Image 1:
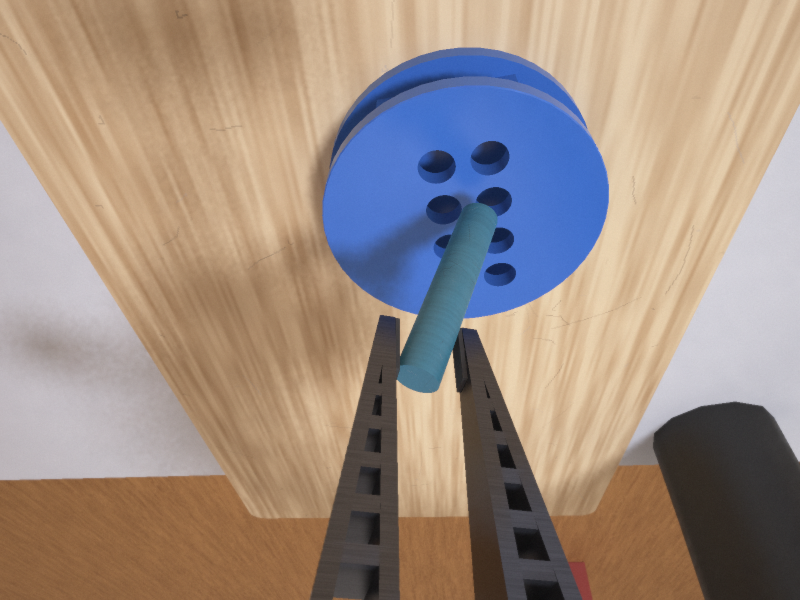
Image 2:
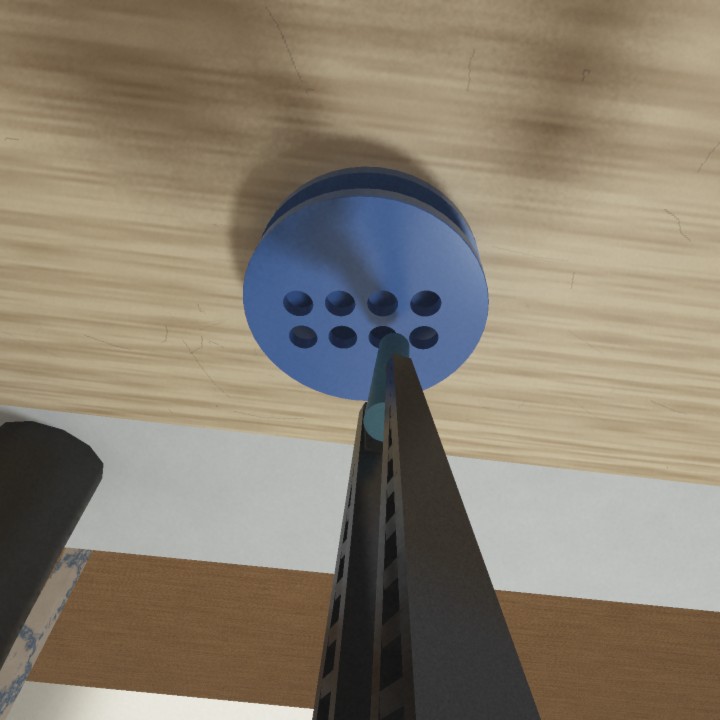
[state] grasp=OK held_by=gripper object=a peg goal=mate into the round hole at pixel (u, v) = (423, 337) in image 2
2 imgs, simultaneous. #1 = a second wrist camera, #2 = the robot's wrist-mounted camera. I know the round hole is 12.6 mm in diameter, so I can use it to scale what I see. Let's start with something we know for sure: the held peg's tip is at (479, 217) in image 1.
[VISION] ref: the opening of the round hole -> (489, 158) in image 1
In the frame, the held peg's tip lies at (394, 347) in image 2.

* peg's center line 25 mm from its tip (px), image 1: (457, 272)
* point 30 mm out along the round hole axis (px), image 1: (500, 214)
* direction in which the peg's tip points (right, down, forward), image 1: [0.34, -0.74, 0.58]
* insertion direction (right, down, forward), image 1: [0.01, -0.71, 0.70]
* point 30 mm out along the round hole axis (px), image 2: (426, 386)
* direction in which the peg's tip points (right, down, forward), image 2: [0.11, -0.35, 0.93]
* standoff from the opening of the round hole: 13.9 mm
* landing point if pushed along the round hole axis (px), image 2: (394, 326)
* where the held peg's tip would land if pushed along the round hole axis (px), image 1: (475, 193)
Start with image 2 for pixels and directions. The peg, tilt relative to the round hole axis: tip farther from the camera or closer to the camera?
farther
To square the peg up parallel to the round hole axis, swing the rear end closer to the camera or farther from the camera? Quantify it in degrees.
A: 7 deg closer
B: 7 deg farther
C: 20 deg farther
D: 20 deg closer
C
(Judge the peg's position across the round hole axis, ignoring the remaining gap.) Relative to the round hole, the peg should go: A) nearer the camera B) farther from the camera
B
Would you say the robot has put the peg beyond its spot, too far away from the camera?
No
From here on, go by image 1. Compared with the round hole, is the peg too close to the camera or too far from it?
Too far
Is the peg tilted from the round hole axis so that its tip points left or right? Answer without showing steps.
right
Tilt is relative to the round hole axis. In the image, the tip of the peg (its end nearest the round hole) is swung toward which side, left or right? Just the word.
right
